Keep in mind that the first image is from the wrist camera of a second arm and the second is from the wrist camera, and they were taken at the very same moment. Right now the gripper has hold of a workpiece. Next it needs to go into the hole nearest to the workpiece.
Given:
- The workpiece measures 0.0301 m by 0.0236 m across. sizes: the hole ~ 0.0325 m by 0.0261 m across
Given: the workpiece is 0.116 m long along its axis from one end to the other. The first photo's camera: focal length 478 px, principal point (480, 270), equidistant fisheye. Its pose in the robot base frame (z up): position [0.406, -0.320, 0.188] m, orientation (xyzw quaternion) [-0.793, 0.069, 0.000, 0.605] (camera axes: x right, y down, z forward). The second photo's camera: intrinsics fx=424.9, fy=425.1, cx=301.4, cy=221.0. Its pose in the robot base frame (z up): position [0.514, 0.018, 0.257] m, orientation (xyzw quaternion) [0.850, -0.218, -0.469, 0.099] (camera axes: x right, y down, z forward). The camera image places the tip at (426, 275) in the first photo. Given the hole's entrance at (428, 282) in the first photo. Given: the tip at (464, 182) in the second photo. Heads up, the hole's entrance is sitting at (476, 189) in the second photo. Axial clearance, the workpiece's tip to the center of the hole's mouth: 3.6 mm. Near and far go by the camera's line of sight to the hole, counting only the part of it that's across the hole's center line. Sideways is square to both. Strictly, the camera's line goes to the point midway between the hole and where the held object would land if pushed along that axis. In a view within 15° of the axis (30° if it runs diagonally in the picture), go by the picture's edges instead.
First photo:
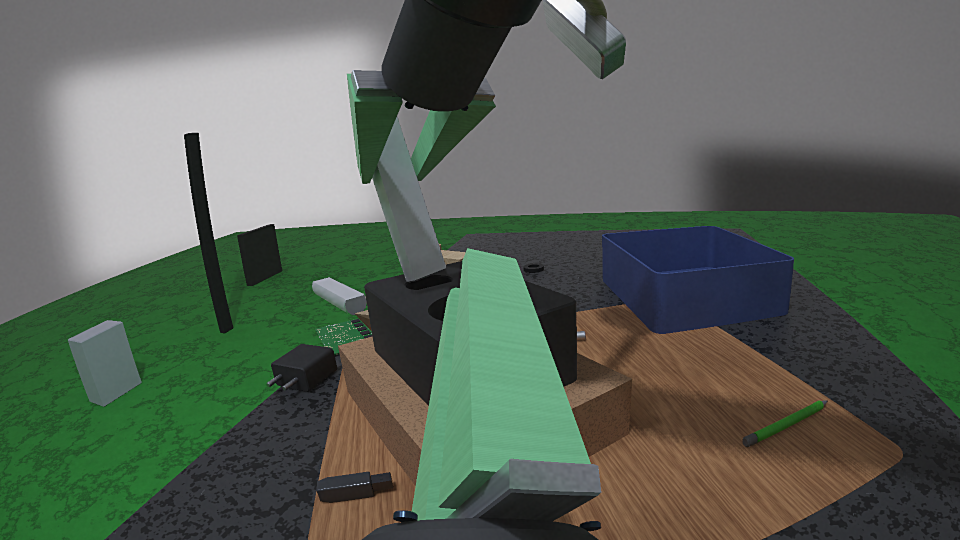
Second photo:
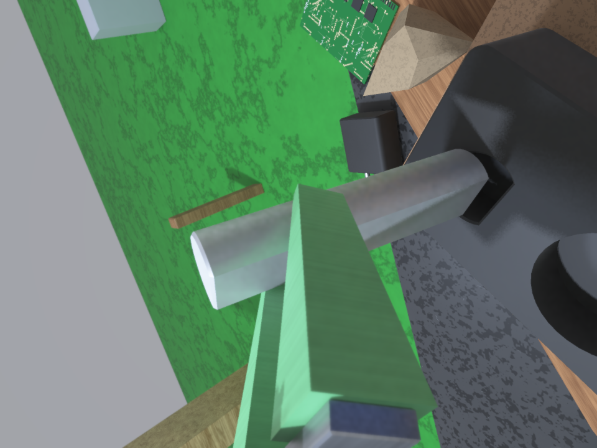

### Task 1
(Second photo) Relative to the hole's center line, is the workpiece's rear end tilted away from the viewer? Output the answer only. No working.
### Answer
Yes

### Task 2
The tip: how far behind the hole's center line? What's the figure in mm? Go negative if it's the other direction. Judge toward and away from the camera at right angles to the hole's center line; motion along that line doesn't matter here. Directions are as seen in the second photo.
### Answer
0.4

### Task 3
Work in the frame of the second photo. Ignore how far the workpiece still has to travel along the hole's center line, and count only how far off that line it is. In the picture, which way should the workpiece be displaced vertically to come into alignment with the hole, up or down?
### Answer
Down

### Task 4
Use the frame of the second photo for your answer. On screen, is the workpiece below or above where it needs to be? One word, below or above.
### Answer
above
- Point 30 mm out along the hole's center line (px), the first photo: (424, 240)
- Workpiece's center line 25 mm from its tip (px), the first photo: (415, 241)
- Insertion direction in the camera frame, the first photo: [0.08, 0.96, 0.27]
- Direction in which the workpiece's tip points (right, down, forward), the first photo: [0.30, 0.94, 0.15]
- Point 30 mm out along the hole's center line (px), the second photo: (436, 214)
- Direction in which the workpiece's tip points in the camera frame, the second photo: [0.89, -0.30, 0.34]
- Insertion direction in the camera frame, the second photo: [0.75, -0.37, 0.54]
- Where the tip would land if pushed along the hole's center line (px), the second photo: (468, 179)
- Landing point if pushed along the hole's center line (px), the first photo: (427, 280)

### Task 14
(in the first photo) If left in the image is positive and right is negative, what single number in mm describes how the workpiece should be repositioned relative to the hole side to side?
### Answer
-0.9 mm

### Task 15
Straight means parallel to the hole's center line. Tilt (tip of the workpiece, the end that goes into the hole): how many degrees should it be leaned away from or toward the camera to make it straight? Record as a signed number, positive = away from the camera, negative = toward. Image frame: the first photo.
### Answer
8.3°

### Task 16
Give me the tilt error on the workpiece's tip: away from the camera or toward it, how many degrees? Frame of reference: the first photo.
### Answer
Toward the camera, 8.3°

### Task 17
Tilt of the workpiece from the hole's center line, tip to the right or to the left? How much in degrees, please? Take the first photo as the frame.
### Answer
Right, 12.0°

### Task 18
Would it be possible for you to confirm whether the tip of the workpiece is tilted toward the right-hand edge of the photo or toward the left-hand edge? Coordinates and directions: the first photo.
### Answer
It is tilted toward the right-hand edge.
